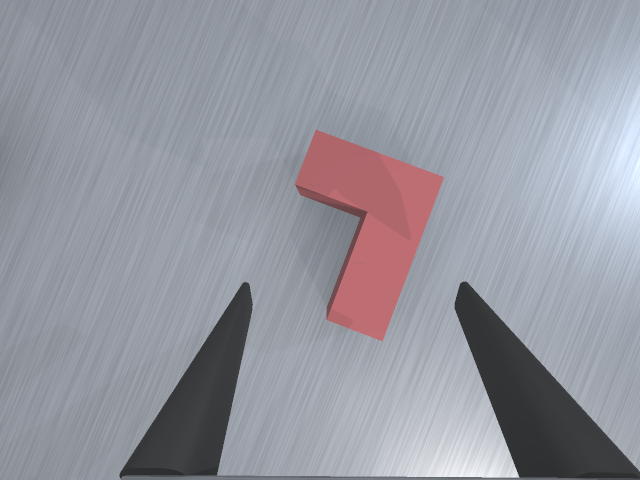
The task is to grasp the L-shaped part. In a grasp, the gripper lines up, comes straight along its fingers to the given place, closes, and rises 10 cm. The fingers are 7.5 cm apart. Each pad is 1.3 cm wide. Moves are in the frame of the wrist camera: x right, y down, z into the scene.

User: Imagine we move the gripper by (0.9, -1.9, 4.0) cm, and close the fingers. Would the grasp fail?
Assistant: No

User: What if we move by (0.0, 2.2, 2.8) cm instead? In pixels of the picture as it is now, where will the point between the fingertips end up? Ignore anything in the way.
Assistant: (347, 333)

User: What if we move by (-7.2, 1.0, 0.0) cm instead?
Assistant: (156, 320)
